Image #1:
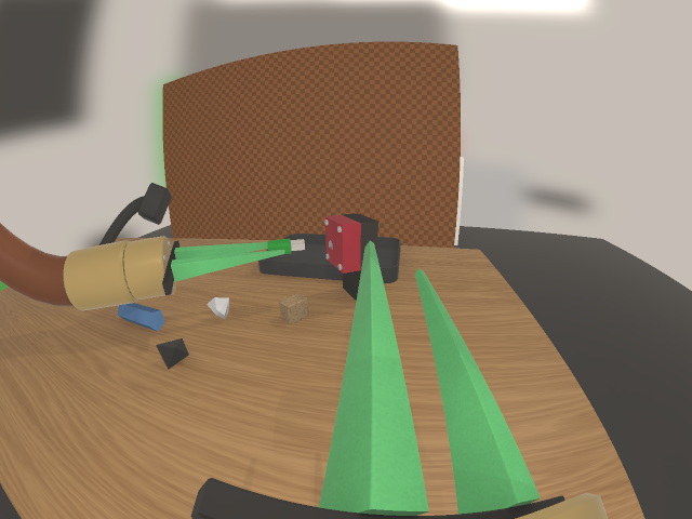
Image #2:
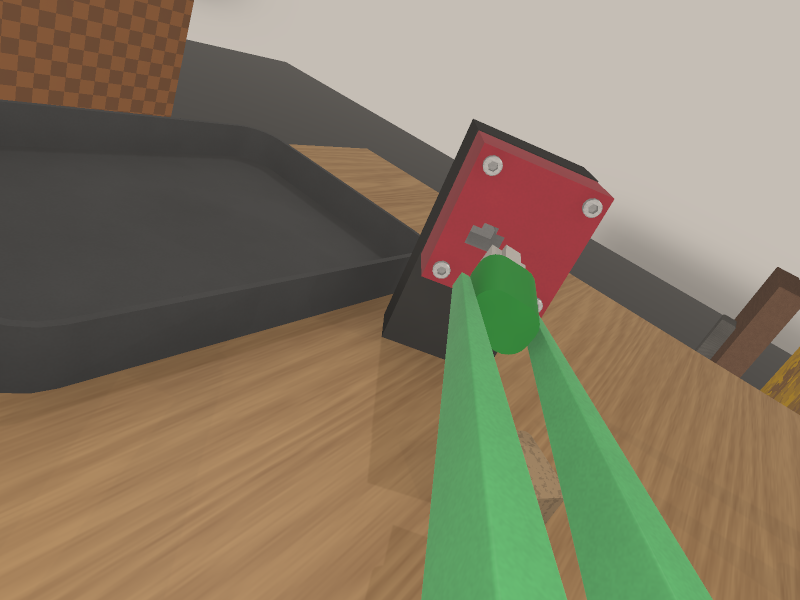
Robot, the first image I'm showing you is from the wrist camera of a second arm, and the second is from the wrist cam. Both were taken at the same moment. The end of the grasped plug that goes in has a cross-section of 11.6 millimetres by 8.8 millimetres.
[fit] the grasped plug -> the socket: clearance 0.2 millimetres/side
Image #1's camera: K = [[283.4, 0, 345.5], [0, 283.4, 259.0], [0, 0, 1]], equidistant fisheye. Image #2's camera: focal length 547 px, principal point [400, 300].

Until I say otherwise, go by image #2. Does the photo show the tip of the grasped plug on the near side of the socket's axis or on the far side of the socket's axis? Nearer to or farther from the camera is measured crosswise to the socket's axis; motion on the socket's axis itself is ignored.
Near side
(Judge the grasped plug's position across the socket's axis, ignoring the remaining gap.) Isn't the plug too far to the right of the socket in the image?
Yes
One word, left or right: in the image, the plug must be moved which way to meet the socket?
left
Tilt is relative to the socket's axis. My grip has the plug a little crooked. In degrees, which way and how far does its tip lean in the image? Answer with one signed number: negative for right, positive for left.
-7°
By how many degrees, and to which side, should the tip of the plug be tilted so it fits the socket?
7° to the left
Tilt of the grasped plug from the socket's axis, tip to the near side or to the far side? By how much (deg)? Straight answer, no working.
Far side, 6 deg
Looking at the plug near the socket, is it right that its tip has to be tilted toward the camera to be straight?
Yes
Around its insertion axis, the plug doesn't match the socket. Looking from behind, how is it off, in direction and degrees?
Clockwise by 8°
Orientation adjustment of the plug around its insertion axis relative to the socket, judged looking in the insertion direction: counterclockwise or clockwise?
counterclockwise
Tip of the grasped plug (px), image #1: [304, 244]
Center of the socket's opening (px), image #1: [330, 245]
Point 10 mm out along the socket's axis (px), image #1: [322, 246]
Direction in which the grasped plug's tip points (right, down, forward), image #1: [0.96, -0.10, 0.25]
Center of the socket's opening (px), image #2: [484, 240]
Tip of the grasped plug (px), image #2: [502, 263]
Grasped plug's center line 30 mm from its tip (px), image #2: [501, 306]
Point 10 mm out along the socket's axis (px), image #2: [487, 251]
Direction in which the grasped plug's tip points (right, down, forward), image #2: [0.18, -0.41, 0.89]
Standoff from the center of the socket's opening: 30.4 mm
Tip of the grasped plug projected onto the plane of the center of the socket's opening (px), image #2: [490, 227]
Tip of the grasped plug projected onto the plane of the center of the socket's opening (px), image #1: [330, 241]
